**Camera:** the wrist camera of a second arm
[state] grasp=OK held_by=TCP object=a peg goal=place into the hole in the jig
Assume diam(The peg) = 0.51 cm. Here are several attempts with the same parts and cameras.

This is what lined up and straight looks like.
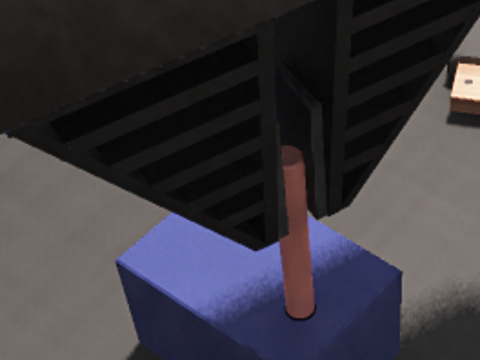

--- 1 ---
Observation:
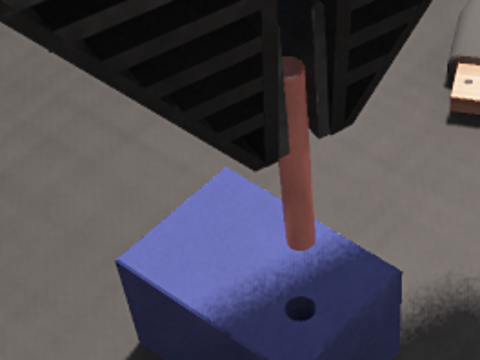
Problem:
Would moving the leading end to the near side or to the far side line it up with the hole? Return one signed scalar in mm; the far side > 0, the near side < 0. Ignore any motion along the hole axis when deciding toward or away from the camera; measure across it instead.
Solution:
-3.7
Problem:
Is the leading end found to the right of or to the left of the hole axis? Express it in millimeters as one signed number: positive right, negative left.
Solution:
1.1
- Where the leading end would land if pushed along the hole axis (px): (305,292)
